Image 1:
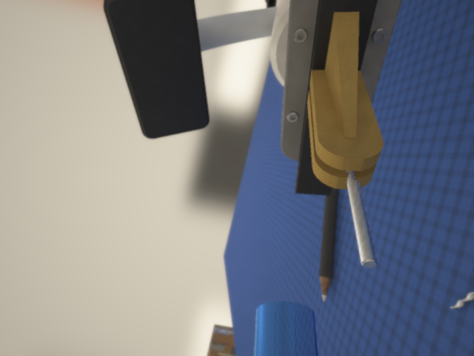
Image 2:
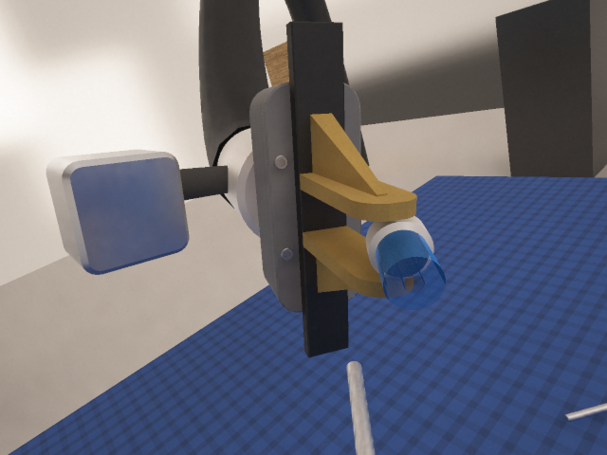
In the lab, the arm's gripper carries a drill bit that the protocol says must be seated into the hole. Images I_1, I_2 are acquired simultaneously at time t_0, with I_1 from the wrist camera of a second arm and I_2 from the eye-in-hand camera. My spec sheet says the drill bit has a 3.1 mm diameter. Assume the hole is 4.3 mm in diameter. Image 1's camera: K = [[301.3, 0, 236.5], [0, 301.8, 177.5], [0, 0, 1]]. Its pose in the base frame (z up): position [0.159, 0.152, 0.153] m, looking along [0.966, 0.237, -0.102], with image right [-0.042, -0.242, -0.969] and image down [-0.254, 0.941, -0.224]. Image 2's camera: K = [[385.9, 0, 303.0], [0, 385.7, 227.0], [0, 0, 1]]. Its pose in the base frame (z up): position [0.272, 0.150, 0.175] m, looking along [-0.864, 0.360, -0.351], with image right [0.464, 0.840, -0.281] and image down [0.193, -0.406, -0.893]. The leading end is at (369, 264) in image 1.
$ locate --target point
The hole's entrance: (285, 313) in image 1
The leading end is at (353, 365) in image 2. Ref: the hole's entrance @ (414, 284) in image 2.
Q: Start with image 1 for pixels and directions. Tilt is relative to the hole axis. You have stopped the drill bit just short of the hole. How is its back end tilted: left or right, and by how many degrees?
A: Right, 2°
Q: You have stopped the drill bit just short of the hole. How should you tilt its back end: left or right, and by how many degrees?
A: Left, 2°
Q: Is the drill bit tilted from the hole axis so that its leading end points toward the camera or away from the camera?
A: toward
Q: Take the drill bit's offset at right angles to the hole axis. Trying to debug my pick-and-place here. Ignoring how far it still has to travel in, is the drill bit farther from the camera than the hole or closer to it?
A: Closer
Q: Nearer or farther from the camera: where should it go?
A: farther
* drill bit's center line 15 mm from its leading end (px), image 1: (358, 208)
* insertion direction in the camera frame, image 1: [-0.09, 0.72, -0.69]
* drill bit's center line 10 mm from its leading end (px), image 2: (359, 405)
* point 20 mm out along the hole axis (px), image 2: (440, 348)
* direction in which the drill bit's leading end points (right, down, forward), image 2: [0.02, -0.42, 0.91]
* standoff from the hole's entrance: 6.3 mm
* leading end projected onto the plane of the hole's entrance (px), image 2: (352, 345)
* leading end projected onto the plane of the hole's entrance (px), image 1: (376, 295)
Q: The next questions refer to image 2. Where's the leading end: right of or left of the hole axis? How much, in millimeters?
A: left, 15.8 mm
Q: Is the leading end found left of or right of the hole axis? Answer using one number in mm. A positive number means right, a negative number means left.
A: -15.8
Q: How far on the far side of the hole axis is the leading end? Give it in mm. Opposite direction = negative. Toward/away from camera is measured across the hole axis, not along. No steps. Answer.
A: 12.8
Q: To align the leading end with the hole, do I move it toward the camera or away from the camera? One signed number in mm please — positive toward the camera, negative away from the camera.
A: 12.8
